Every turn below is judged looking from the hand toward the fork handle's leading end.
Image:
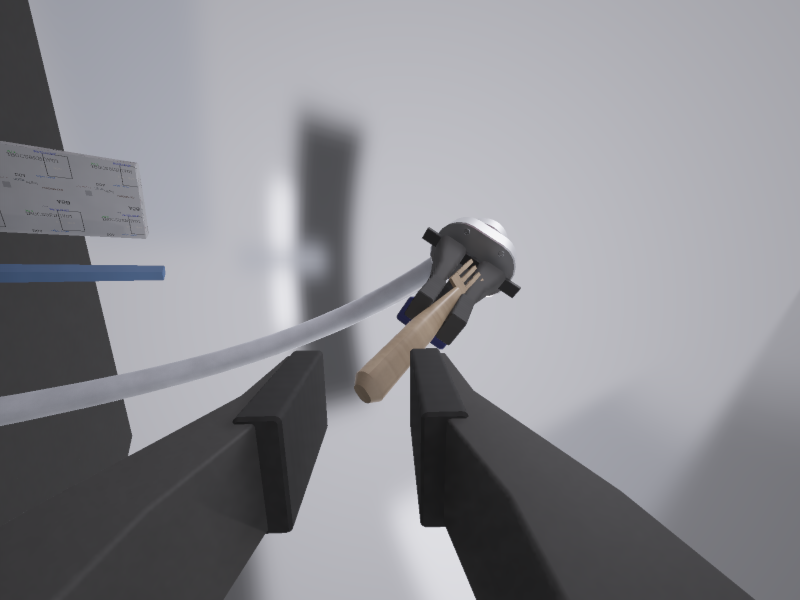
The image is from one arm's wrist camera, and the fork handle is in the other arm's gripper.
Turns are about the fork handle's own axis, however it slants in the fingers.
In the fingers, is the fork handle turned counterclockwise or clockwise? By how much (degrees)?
counterclockwise, 26 degrees

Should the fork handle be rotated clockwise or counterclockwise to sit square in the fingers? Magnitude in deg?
clockwise, 26 degrees
